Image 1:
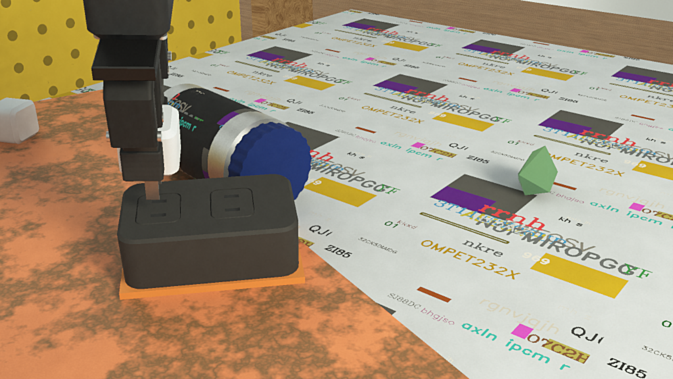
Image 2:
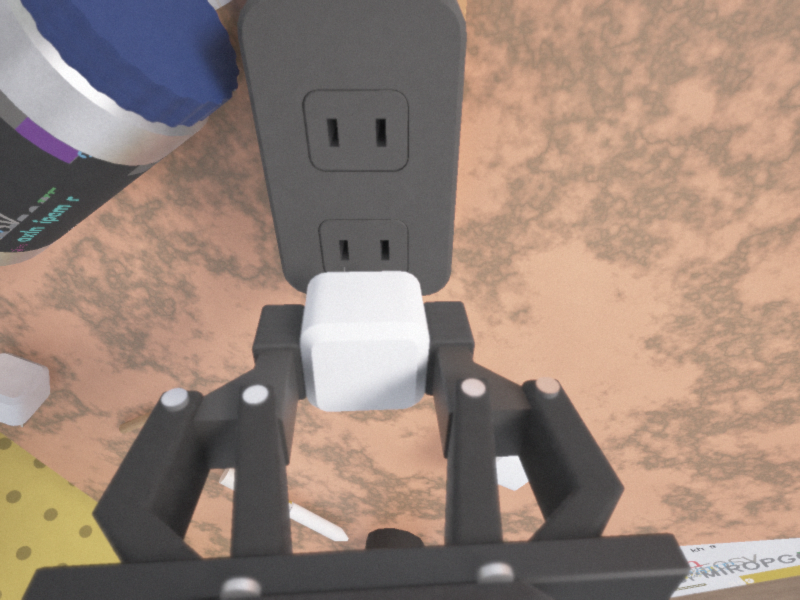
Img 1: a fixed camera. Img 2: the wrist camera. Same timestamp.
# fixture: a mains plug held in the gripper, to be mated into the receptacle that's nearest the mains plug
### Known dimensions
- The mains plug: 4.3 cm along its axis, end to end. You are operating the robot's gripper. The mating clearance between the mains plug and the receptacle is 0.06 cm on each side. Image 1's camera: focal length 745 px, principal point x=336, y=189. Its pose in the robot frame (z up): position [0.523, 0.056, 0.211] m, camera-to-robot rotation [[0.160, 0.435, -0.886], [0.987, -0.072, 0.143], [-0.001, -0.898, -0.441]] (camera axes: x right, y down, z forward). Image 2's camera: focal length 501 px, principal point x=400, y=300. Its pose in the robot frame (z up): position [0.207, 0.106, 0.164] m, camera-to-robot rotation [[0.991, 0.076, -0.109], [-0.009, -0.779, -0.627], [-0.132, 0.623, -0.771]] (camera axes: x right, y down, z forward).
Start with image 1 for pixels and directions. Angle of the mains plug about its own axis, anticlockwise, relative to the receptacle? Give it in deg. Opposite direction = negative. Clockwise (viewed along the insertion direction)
-2

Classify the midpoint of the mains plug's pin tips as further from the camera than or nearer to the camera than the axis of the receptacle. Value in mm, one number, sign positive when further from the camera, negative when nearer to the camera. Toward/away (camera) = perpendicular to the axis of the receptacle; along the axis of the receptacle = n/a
-0.4

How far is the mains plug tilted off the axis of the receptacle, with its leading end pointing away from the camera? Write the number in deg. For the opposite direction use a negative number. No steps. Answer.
6

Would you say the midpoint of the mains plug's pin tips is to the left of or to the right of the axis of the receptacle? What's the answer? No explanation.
Left
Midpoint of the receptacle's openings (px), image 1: x=158, y=208
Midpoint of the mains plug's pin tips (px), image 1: x=154, y=191
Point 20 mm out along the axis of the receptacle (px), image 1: x=154, y=174
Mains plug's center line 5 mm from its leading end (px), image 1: x=153, y=183
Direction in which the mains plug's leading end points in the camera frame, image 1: [-0.07, 0.79, 0.60]
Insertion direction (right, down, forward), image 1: [-0.02, 0.84, 0.53]
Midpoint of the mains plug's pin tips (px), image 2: x=363, y=272
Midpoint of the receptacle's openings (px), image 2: x=364, y=250
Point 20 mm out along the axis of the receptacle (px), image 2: x=358, y=289
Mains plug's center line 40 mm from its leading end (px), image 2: x=365, y=367
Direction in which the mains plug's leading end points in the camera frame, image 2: [-0.07, -0.59, 0.80]
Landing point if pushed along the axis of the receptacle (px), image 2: x=366, y=253
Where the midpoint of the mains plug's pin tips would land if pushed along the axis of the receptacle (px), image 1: x=156, y=208
